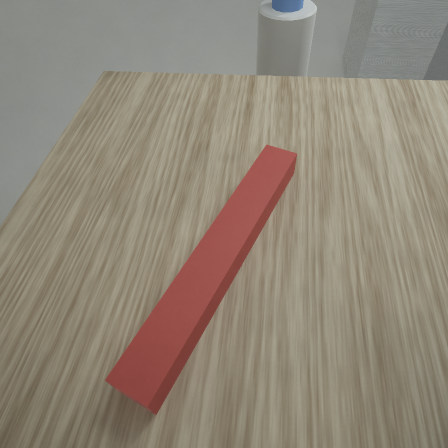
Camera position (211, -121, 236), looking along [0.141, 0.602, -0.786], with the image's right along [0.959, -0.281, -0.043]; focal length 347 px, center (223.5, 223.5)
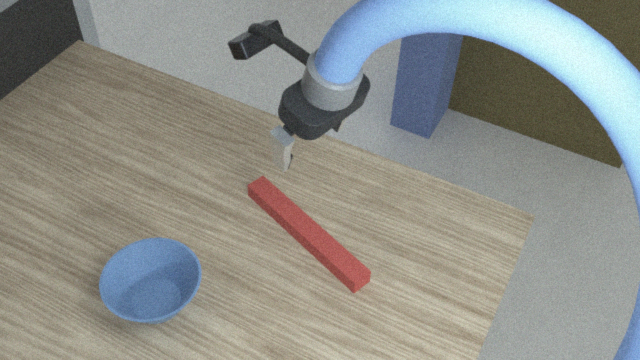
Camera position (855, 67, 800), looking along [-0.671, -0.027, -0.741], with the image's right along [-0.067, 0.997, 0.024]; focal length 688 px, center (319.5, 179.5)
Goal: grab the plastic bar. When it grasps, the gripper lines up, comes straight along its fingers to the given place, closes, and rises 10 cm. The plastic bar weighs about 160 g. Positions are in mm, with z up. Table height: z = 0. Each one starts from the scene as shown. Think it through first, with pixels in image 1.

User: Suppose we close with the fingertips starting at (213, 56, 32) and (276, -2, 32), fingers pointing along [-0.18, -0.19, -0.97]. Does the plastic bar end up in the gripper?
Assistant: Open fingertips: (173, 214) and (278, 253)
Their height above the table: 32 mm
Way in: clear.
Between the pads: nothing. They close 4 mm short of it.
Answer: No

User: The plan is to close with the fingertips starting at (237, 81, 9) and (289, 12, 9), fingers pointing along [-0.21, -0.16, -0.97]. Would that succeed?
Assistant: Open fingertips: (199, 204) and (284, 251)
Their height above the table: 9 mm
Way in: clear.
The fingers overlap it by 19 mm from their tips.
Width at the pads: 34 mm
Once gripped, the pads press on it head-on.
Weight: about 160 g
Center of mass: (223, 251)
The pads can hold that.
Answer: Yes

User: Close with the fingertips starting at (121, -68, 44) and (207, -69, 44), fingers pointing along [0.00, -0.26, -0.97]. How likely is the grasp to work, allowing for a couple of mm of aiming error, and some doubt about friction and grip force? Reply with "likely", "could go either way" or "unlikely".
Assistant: Open fingertips: (34, 429) and (204, 377)
Their height above the table: 44 mm
Way in: clear.
Between the pads: nothing. They close 17 mm short of it.
Answer: unlikely

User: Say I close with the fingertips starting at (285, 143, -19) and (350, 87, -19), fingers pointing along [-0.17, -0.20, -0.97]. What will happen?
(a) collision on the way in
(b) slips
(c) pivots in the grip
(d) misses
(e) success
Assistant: Open fingertips: (231, 169) and (310, 191)
Their height above the table: -19 mm
Way in: a finger hits the table at (228, 144).
Answer: a
